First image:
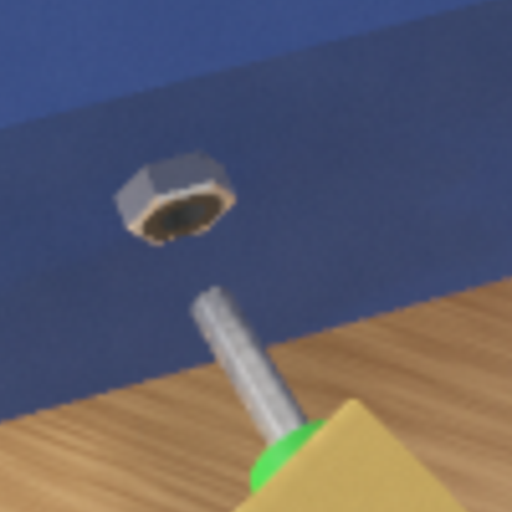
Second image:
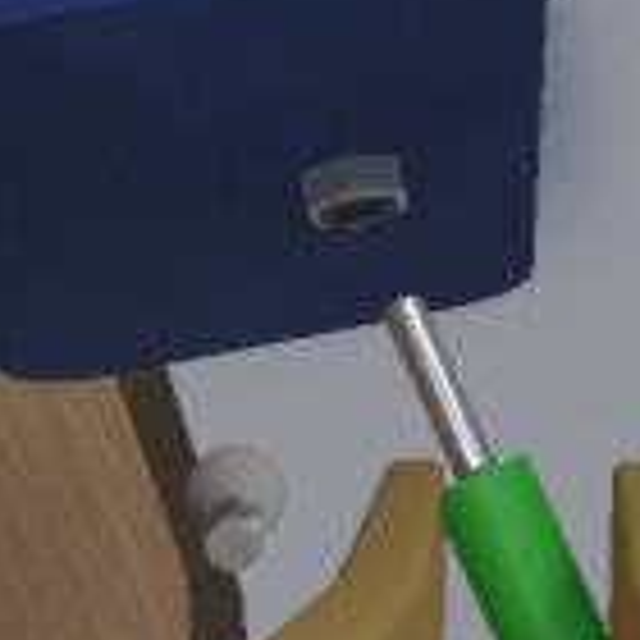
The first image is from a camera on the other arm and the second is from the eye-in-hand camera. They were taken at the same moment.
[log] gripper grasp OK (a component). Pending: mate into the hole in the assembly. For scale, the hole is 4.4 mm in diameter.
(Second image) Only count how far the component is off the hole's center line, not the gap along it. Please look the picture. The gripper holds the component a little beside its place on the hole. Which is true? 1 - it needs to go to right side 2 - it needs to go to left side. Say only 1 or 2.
2

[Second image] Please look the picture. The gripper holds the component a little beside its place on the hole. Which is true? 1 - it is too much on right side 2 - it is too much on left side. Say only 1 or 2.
1

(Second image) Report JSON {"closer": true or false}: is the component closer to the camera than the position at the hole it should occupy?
{"closer": true}

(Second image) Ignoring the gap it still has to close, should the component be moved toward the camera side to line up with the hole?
No

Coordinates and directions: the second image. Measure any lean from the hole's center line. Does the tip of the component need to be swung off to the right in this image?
Yes.

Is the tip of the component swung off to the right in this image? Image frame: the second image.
No.

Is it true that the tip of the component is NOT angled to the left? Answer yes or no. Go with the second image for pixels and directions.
no

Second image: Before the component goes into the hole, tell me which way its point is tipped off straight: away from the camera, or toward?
Toward

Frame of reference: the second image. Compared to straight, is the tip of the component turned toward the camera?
Yes
